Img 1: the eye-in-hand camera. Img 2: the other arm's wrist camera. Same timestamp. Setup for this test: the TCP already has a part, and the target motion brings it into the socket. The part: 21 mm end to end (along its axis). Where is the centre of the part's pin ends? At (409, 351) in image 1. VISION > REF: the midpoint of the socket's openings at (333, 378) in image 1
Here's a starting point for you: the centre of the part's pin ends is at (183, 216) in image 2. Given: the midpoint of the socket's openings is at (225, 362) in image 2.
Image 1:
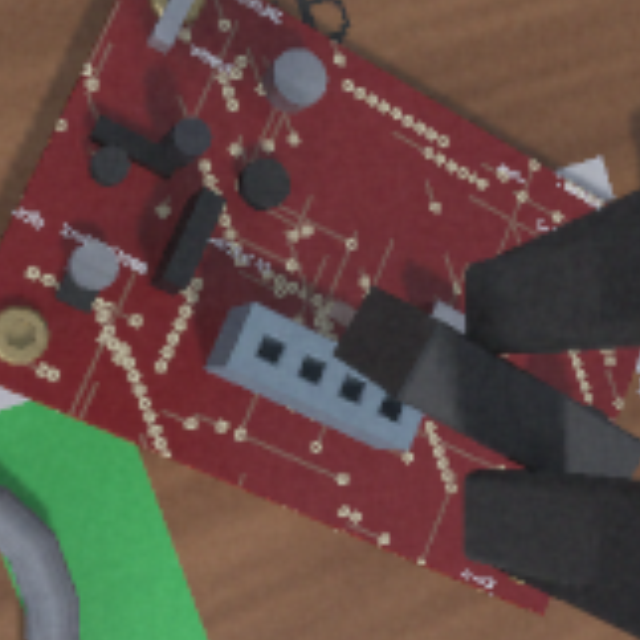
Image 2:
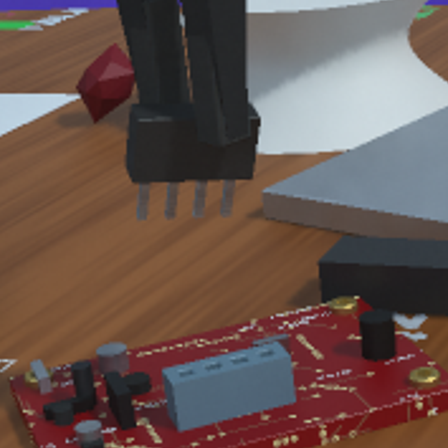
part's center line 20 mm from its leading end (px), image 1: (527, 421)
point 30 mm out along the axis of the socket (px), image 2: (205, 207)
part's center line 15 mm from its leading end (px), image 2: (192, 140)
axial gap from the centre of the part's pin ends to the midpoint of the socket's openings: 29.2 mm
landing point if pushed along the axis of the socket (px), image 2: (204, 367)
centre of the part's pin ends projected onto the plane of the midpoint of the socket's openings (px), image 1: (300, 362)
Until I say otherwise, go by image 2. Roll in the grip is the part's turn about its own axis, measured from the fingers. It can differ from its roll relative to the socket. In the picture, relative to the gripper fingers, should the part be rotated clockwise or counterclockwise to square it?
It should be rotated counterclockwise.
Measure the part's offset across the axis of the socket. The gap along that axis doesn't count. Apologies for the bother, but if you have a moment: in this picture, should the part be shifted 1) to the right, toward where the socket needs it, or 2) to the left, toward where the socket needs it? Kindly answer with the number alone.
1
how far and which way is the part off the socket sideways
4.0 mm left
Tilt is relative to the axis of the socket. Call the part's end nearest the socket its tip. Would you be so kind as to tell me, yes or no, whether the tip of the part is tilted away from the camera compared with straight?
Yes
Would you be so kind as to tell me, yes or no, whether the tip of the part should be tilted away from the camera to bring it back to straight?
No
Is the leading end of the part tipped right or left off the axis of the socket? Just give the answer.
left
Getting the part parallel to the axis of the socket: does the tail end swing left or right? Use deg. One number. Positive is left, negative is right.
12.2
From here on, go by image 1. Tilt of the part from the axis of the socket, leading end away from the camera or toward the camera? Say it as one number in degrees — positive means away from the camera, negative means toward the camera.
-1.1
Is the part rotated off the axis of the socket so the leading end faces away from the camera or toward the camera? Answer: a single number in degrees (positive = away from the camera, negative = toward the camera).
-1.1
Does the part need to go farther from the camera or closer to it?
Farther from the camera, by 3.5 mm.
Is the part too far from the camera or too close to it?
Too close to the camera, by 3.5 mm.
